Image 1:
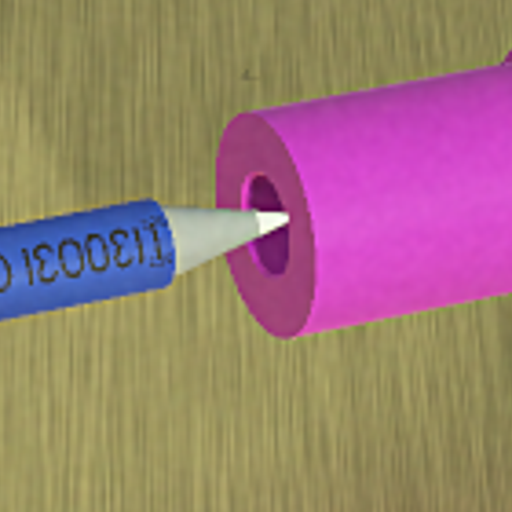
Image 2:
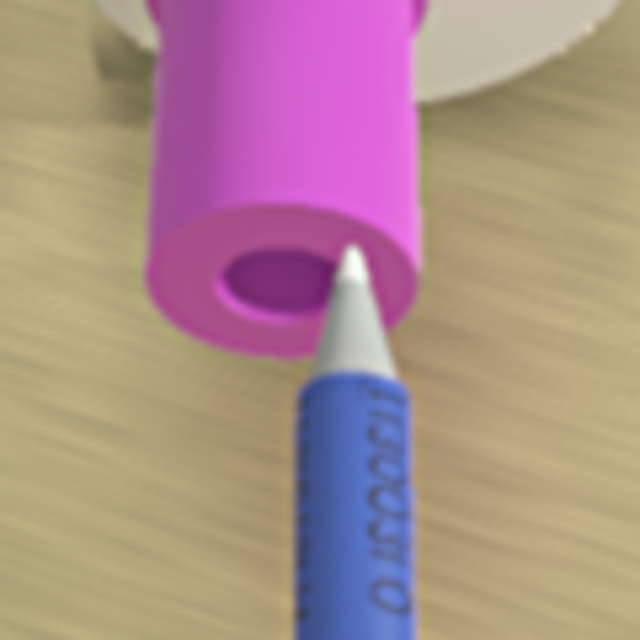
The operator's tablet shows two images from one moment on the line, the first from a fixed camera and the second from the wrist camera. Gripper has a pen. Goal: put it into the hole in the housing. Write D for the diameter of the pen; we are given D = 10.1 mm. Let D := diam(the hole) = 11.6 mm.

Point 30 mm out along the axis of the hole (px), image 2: [278, 568]
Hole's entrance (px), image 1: [264, 225]
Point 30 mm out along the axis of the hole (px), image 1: [21, 273]
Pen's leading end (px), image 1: [286, 217]
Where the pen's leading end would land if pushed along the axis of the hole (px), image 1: [300, 214]
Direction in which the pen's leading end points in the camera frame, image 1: [0.94, -0.18, 0.31]
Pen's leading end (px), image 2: [351, 251]
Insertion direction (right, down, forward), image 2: [-0.02, -0.89, 0.45]
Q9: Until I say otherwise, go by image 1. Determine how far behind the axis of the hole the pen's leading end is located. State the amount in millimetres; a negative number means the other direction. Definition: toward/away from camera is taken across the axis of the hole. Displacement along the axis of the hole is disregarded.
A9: -10.4
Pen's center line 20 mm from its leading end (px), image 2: [352, 442]
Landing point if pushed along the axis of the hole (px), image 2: [351, 235]
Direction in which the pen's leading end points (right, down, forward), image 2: [-0.02, -0.89, 0.45]
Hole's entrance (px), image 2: [282, 285]
